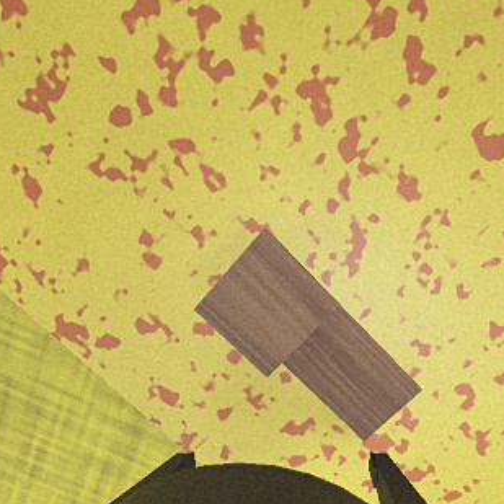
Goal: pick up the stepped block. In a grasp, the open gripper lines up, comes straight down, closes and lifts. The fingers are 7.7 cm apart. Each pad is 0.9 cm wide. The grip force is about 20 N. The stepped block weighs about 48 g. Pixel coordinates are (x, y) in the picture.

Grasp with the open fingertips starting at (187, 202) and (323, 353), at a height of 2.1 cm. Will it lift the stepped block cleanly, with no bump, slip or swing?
Yes.
